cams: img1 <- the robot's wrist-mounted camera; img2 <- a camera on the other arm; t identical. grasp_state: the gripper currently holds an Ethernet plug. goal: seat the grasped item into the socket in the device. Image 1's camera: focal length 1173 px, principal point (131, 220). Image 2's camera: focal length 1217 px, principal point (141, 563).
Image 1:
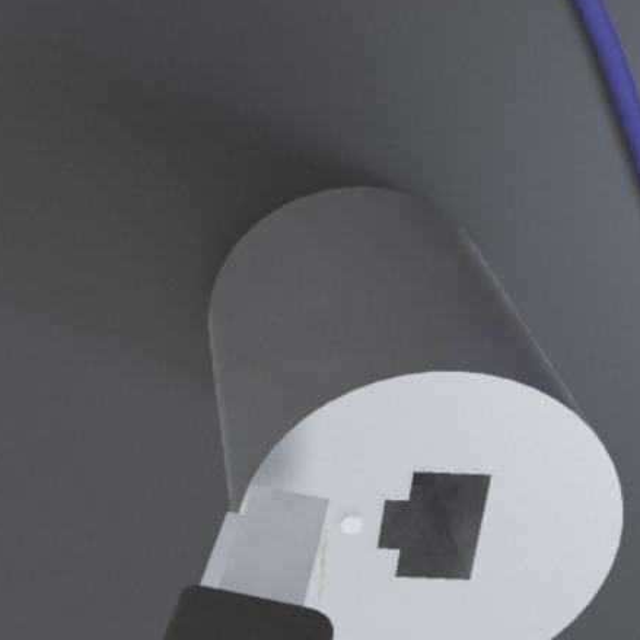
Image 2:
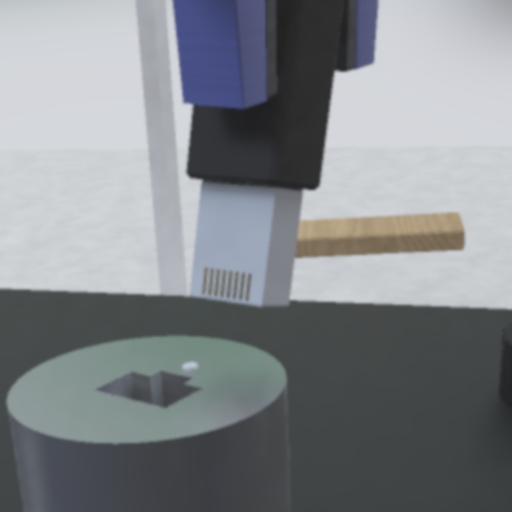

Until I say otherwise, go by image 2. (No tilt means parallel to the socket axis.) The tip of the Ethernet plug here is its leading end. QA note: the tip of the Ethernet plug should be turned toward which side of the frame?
Right

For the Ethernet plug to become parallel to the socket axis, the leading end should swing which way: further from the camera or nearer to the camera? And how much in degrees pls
14° further

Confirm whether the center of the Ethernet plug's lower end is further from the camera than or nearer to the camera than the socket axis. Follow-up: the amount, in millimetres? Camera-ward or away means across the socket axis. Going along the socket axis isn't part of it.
10 mm further

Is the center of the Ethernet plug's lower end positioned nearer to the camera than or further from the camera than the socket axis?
further

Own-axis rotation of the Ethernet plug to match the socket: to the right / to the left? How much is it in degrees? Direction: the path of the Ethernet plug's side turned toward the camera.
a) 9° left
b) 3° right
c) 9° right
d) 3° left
d

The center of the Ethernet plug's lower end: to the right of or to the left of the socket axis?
right

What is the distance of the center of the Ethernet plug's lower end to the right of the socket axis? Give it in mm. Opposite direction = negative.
13

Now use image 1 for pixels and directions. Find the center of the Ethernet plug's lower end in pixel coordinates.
(288, 544)

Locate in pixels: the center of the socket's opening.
(442, 526)

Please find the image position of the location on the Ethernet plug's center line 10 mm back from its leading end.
(266, 622)

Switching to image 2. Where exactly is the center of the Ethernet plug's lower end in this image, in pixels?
(238, 301)

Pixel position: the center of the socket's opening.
(148, 389)

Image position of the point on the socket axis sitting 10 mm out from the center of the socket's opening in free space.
(141, 315)

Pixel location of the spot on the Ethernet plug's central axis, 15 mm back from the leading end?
(252, 184)

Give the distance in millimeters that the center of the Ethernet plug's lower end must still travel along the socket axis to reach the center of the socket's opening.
7 mm

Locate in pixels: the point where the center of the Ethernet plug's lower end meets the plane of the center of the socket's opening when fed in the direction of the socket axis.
(241, 354)

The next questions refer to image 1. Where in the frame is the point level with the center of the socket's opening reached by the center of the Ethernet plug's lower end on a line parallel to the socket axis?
(278, 492)
